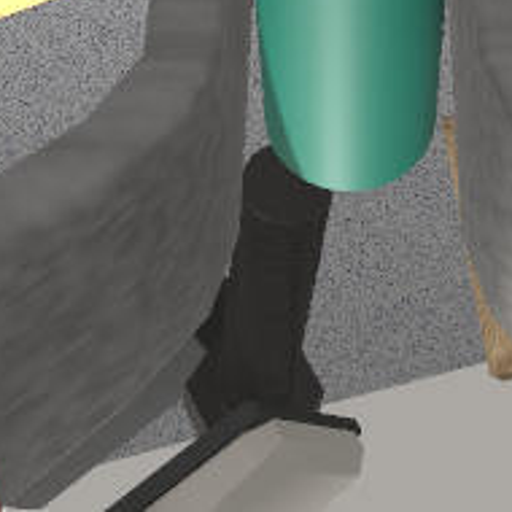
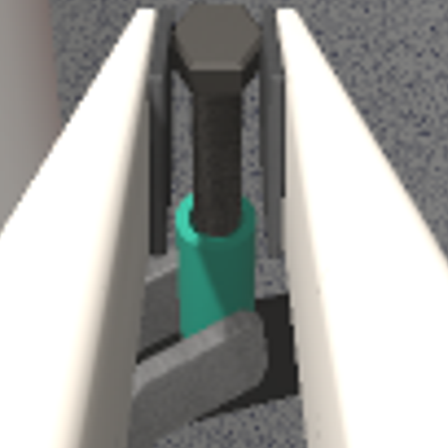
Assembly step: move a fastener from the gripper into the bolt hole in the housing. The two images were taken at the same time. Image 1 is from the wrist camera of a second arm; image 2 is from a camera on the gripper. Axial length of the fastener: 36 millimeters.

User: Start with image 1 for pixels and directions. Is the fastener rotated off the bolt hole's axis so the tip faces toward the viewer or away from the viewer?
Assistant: away
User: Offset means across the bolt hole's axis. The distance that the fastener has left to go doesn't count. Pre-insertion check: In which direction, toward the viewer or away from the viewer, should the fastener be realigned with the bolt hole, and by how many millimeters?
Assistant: Away from the viewer, 1.8 mm
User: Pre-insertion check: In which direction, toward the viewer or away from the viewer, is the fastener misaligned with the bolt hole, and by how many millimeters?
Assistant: Toward the viewer, 1.8 mm
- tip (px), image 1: (287, 181)
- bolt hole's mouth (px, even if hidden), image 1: (350, 112)
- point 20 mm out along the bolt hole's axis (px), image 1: (350, 253)
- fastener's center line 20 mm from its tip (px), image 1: (265, 323)
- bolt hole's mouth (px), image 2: (216, 217)
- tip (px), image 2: (217, 218)
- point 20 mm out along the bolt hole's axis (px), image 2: (214, 109)
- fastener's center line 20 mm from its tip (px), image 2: (217, 121)
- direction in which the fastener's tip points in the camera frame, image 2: [0.00, 0.66, 0.75]
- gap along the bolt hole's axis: 0.51 cm
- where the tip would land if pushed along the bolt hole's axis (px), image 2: (217, 244)
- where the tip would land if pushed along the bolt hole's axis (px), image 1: (284, 141)
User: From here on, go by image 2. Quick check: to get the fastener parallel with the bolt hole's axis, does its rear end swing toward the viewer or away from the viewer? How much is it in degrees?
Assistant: 7.0° away
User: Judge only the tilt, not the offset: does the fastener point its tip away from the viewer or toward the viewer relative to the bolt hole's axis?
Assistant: away
